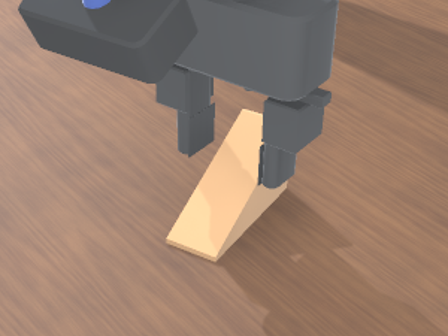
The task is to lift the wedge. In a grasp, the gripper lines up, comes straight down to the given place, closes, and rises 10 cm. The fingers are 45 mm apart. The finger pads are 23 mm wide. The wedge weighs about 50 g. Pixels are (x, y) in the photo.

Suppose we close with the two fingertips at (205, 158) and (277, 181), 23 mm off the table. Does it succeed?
Yes
